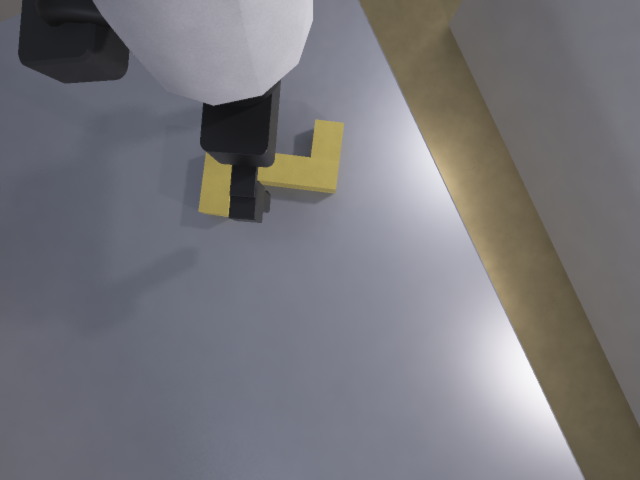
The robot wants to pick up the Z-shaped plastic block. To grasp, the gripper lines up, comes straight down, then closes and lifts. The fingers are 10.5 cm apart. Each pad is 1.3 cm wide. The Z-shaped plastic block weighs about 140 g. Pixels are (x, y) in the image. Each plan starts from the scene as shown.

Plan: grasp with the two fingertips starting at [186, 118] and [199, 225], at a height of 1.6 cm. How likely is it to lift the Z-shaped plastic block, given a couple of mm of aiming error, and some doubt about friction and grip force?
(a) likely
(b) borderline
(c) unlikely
c

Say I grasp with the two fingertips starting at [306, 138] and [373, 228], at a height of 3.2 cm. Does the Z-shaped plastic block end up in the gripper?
No

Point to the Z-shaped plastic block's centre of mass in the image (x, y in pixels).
[273, 169]

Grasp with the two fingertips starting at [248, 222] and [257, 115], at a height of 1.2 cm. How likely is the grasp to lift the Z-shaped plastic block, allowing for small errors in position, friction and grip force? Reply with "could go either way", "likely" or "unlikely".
likely

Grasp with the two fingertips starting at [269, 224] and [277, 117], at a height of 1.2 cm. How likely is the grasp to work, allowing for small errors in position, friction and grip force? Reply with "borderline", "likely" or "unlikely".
likely

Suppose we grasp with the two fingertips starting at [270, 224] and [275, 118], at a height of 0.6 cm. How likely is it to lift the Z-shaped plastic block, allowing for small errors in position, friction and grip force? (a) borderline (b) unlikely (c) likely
c
